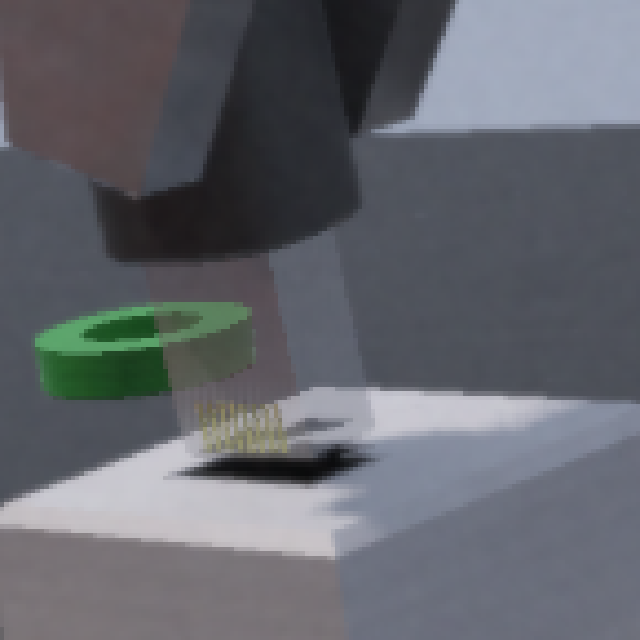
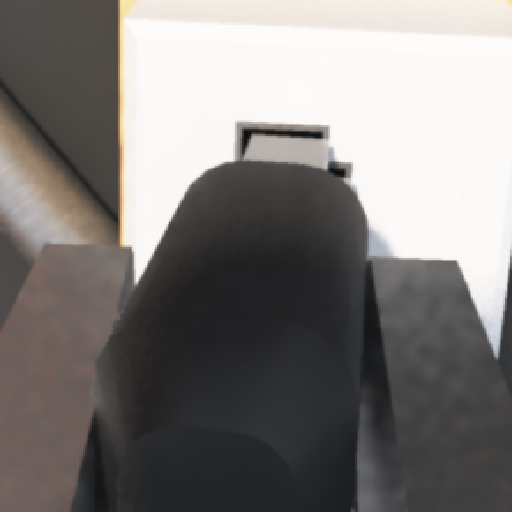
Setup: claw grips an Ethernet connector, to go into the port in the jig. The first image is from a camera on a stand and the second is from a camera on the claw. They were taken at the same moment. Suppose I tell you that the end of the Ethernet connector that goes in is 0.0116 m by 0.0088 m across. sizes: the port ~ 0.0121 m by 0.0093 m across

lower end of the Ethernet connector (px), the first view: (280, 443)
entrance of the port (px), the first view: (276, 466)
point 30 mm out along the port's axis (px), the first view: (215, 37)
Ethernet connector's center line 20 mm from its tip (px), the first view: (219, 164)
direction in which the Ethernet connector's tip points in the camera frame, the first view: [0.25, 0.95, 0.19]
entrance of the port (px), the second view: (279, 194)
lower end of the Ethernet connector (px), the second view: (287, 200)
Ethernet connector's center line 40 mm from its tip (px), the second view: (225, 442)
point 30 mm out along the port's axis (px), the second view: (267, 363)
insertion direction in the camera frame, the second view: [0.04, -0.35, 0.94]
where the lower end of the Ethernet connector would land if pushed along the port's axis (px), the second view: (288, 194)
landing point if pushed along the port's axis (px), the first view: (283, 463)
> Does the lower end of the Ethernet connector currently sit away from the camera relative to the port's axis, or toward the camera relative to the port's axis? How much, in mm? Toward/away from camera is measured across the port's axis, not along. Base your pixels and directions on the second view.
toward, 0.1 mm
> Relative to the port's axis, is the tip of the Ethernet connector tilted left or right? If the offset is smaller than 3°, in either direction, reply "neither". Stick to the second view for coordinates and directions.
right
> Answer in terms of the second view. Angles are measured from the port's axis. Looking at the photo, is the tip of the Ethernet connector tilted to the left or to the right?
To the right.
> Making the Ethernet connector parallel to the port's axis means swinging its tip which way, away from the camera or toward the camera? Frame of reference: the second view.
toward
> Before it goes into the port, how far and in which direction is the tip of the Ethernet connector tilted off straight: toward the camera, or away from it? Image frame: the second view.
2° away from the camera
